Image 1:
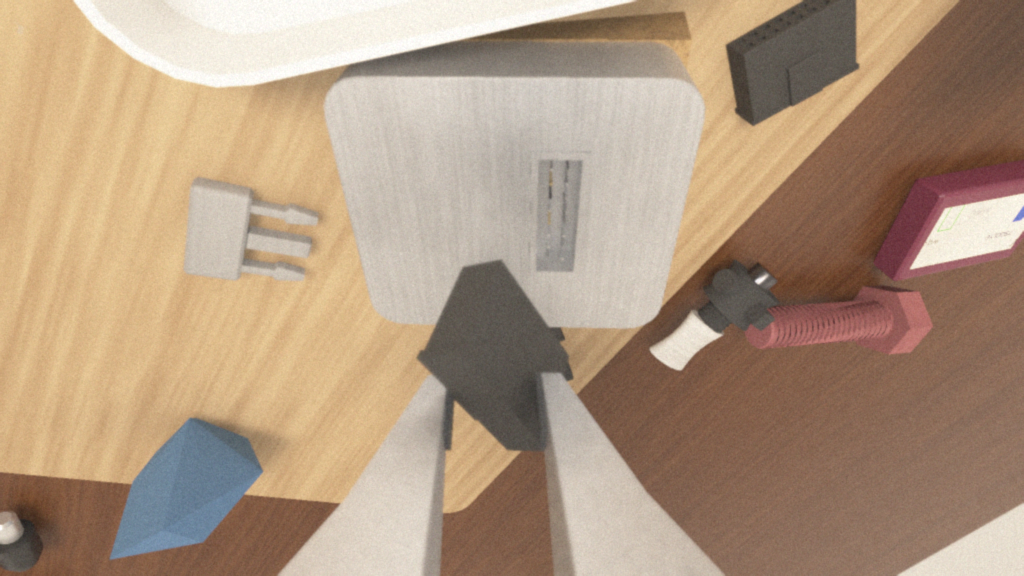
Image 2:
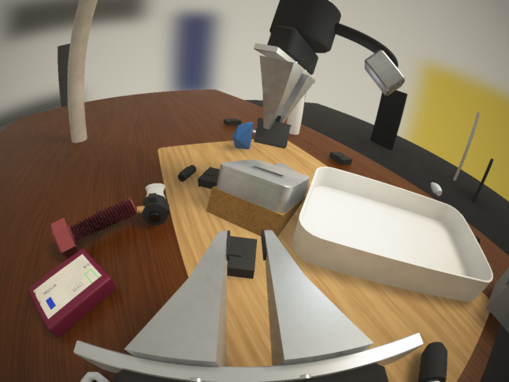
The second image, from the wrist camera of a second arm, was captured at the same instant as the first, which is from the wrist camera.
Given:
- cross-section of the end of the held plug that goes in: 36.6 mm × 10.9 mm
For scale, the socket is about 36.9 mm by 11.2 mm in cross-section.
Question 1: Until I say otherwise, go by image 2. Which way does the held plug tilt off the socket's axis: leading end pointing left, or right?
Right
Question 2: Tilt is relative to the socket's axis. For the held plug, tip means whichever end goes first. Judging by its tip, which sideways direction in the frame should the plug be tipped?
Left
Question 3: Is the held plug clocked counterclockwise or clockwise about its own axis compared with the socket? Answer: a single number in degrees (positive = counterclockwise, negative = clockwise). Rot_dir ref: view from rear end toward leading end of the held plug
28
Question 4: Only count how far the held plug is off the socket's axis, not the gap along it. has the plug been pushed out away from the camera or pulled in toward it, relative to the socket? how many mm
pushed out away from the camera, 12.2 mm
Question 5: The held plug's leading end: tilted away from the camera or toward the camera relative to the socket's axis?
Toward
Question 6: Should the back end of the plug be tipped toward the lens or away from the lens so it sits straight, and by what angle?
Toward the lens, 16°
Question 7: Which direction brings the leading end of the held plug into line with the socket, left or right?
Right
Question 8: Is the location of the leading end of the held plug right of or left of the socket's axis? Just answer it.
Left
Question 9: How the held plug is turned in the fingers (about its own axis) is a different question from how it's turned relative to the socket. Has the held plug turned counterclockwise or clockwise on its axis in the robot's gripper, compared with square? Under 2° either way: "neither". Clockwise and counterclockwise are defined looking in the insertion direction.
Counterclockwise
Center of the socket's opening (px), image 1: [557, 220]
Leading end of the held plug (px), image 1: [519, 313]
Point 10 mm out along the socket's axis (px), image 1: [558, 242]
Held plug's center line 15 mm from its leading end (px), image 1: [502, 363]
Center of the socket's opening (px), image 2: [267, 171]
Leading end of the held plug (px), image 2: [269, 144]
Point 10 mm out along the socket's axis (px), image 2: [269, 162]
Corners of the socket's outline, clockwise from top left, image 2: [250, 166], [255, 165], [284, 175], [281, 176]
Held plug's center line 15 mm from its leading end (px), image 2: [272, 131]
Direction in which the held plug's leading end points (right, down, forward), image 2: [-0.20, 0.98, 0.02]
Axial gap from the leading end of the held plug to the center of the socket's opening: 0.0279 m
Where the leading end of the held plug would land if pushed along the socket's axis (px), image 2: [264, 168]
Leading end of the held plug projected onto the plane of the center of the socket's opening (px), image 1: [522, 245]
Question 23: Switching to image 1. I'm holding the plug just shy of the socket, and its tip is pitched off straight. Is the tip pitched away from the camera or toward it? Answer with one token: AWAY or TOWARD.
TOWARD
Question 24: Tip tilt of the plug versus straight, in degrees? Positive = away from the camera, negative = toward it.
-8°
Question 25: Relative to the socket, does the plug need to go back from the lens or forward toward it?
Forward toward the lens, 8.6 mm.
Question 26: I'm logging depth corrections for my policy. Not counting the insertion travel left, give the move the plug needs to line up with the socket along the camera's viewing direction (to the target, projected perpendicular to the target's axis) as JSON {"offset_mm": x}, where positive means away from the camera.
{"offset_mm": -8.6}
